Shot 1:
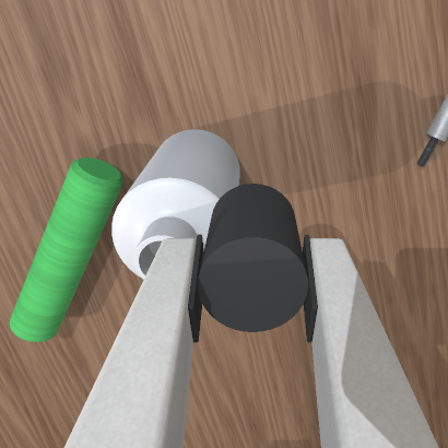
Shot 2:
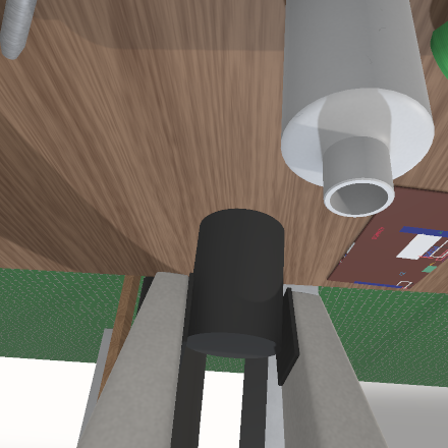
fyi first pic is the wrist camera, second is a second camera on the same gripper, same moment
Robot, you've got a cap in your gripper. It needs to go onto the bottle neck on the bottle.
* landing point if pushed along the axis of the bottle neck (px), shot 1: (253, 214)
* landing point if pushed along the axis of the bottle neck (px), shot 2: (243, 212)
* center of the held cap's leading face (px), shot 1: (253, 222)
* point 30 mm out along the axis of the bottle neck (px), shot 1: (138, 330)
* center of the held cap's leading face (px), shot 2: (242, 230)
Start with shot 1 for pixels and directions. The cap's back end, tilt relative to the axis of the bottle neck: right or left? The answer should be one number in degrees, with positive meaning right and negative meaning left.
0
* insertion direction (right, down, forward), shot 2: [0.07, -0.87, 0.49]
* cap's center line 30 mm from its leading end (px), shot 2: (232, 345)
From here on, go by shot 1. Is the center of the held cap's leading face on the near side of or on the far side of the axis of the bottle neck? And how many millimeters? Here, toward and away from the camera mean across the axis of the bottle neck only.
near side, 20 mm
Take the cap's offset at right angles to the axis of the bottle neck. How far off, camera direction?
20 mm too close to the camera.
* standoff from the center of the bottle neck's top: 6 mm
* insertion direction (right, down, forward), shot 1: [-0.02, -0.35, 0.94]
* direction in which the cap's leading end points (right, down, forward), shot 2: [0.07, -0.87, 0.49]
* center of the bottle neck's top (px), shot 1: (163, 262)
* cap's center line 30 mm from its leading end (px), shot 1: (253, 285)
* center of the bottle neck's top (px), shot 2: (358, 199)
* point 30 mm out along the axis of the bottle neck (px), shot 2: (367, 317)
